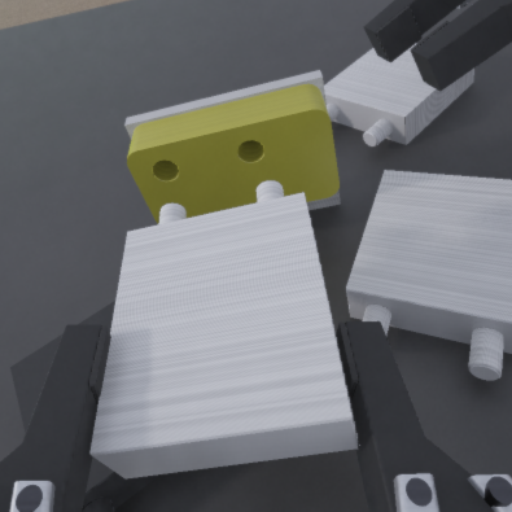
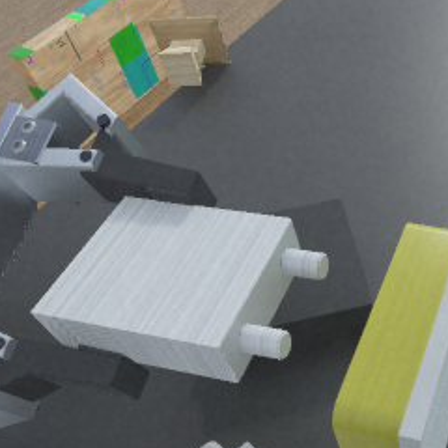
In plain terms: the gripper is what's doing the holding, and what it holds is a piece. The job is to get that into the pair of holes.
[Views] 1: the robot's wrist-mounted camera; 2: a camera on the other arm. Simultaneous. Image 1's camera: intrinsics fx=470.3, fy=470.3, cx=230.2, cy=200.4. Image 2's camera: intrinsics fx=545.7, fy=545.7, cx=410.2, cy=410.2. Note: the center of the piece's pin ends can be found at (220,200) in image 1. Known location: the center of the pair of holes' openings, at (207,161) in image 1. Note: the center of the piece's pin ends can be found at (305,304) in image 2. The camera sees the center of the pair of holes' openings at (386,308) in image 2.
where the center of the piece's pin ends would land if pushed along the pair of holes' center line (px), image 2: (381,318)
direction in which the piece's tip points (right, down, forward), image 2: [0.96, 0.19, -0.20]

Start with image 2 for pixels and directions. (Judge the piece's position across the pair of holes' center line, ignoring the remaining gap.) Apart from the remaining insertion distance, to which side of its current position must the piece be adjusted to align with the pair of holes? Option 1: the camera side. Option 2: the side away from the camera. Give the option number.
2

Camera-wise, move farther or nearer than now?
Farther

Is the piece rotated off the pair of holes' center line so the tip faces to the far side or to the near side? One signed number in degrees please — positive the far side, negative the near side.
-2

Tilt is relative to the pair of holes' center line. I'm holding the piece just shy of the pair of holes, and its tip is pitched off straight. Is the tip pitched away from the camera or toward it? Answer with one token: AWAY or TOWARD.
TOWARD
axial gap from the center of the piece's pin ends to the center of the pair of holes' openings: 2.5 cm

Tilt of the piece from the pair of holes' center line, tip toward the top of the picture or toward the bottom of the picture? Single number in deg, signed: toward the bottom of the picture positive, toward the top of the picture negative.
-1
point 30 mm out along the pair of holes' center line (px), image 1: (206,217)
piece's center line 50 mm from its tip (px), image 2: (165,281)

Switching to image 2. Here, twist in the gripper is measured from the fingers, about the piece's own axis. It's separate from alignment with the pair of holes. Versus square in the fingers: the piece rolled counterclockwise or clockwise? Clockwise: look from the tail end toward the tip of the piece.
counterclockwise

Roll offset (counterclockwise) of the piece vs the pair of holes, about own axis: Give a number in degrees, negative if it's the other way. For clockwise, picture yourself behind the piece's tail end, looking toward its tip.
1
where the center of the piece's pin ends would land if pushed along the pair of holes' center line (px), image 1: (220,156)
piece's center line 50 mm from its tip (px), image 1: (223,336)

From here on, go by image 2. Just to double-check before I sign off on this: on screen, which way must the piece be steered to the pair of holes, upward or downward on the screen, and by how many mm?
Upward, 3 mm
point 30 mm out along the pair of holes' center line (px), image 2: (296,291)

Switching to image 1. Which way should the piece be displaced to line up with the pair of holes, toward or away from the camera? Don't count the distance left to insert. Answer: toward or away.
away

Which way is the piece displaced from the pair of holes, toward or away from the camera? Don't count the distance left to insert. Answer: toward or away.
toward
